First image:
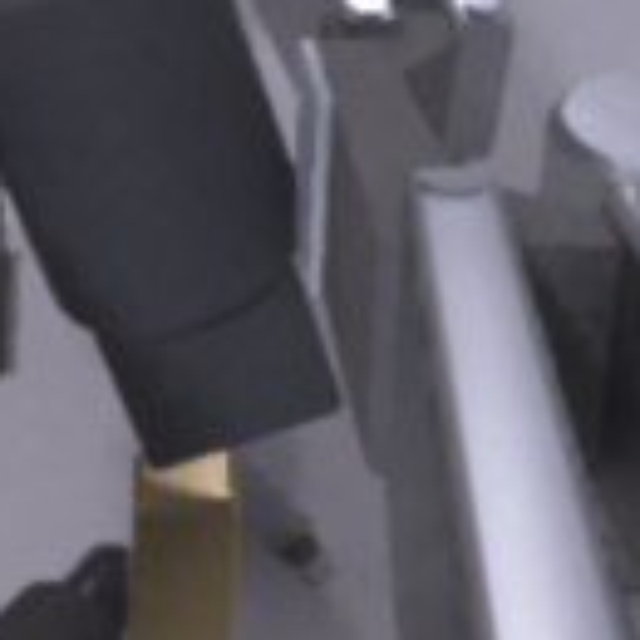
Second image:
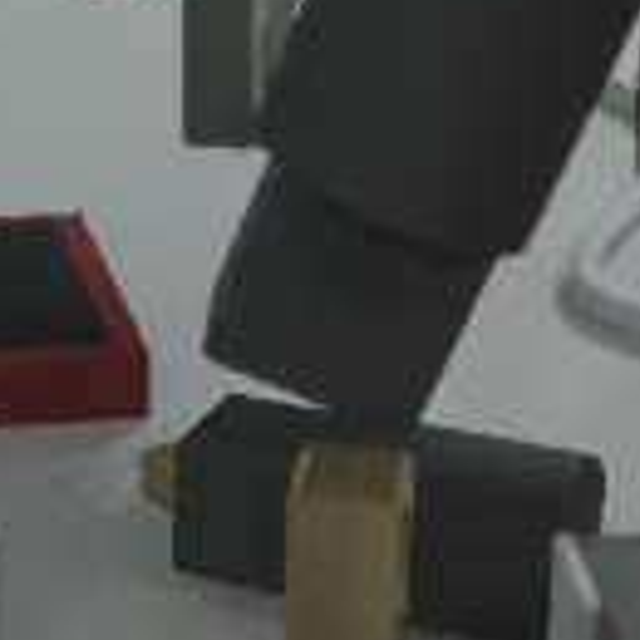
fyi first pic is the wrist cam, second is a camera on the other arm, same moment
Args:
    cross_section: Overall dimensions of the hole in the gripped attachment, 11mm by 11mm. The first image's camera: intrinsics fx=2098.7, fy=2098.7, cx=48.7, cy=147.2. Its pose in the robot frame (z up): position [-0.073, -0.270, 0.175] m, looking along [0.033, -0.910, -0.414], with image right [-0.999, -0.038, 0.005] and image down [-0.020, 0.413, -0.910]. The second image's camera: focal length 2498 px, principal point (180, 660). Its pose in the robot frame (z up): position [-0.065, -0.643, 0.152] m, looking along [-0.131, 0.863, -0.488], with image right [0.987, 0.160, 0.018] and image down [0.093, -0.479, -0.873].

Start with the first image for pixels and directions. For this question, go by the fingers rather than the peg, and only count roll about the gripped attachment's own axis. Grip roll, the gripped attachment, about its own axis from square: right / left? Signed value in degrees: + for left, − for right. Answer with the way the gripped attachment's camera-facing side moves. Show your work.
Across its bottom, its midline runs from (141, 418) to (328, 355)
Square in the fingers, that would run from (140, 412) to (329, 360)
So it's rolled about 6° right
=> -6
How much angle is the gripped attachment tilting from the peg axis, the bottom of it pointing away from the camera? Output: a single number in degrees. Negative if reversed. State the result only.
6
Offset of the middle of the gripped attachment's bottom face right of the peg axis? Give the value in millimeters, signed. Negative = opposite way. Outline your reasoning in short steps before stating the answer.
Bottom at (234, 387), peg at (185, 474)
Gap along the axis ≈ 9.5 mm
Pushed straight on, it lands at (230, 470)
Its miss has a component of 44.0 px right
Scale that way ≈ 10.26 px/mm
Offset = 44.0 / 10.26 = 4.3 mm
=> 4.3
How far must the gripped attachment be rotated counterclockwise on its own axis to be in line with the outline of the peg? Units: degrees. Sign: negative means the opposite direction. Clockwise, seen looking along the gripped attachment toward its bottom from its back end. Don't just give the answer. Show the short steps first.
Across its bottom, its midline runs from (141, 418) to (328, 355)
Matched to the peg, that would run from (140, 413) to (329, 360)
So it's rolled about 5° counterclockwise
=> -5
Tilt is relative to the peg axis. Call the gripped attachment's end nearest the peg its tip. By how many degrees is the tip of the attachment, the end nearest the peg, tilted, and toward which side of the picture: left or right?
20° to the right
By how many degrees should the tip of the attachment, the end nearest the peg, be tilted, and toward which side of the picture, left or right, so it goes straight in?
20° to the left
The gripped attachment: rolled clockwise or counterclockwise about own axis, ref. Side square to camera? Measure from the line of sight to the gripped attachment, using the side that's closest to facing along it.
Clockwise
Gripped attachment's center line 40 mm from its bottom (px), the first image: (94, 34)
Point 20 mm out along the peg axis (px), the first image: (192, 293)
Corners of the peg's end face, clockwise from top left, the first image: (142, 449), (227, 451), (231, 499), (142, 497)
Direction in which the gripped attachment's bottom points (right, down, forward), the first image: [0.35, 0.82, 0.45]
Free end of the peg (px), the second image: (353, 464)
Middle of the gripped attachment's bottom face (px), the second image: (308, 363)
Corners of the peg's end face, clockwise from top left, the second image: (311, 441), (406, 449), (398, 489), (299, 480)
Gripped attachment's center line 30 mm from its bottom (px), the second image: (455, 37)
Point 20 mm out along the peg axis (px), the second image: (366, 246)
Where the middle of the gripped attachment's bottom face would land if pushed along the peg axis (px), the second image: (303, 464)
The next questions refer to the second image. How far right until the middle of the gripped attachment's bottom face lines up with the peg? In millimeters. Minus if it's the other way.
4.4
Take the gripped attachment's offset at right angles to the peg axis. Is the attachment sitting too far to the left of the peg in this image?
Yes
